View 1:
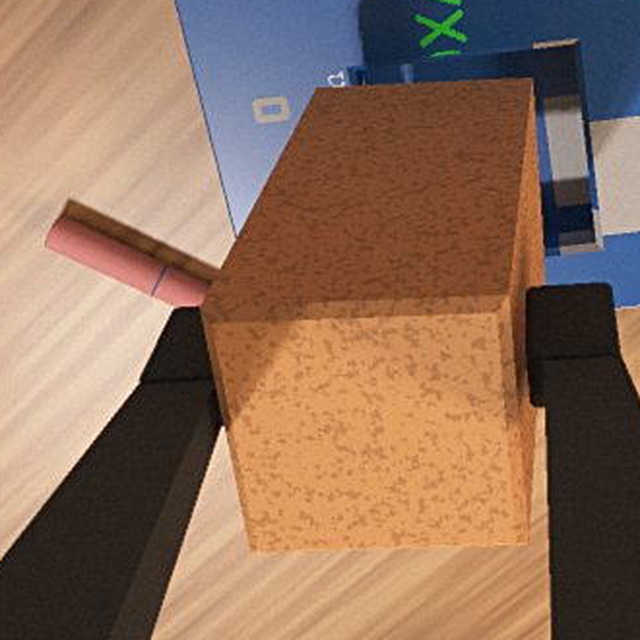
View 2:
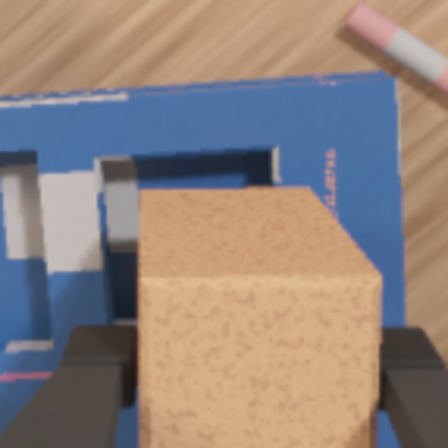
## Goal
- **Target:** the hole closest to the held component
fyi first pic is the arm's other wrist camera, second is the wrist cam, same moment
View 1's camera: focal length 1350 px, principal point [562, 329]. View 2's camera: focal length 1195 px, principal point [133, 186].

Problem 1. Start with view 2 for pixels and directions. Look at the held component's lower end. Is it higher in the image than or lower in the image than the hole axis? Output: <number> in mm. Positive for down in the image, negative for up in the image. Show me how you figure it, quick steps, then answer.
Tip at [223, 270], hole at [191, 242]
Gap along the axis ≈ 11.8 mm
Pushed straight in, it lands at [222, 254]
Its miss has a component of 12.3 px down in the image
Scale that way ≈ 5.28 px/mm
Offset = 12.3 / 5.28 = 2.3 mm
Answer: 2.3
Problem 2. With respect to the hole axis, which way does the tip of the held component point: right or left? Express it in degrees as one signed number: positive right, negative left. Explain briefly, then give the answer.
Tip at [223, 270]
50 mm back along its center line: [248, 357]
If it were straight, that would be at [232, 359]
The difference has a component of 16.2 px right
At about 7.42 px/mm, that's 16.2 / 7.42 = 2.2 mm
Its rear end leans asin(2.2 / 50) = 3° that way, so its tip points left
Answer: -3
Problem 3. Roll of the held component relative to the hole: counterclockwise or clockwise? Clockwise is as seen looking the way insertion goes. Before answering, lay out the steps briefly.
Across its tip, its midline runs from [147, 270] to [300, 269]
Matched to the hole, that would run from [147, 275] to [300, 264]
So it's rolled about 4° clockwise
Answer: Clockwise
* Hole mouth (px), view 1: [480, 162]
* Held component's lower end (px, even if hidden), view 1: [435, 179]
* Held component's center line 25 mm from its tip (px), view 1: [416, 257]
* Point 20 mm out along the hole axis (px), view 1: [476, 216]
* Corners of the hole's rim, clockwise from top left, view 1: [354, 72], [573, 45], [596, 245], [393, 269]
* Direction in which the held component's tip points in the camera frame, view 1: [0.02, -0.49, 0.87]
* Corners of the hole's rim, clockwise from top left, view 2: [99, 162], [272, 151], [281, 320], [112, 329]
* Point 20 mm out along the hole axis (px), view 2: [190, 267]
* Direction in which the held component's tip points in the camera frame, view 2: [0.01, -0.17, 0.99]
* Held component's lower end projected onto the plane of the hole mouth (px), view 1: [440, 149]
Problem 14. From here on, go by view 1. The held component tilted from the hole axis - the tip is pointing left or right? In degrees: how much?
2° right
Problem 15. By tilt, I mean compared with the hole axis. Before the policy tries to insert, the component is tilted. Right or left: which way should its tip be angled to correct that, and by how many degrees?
Left, 2 degrees
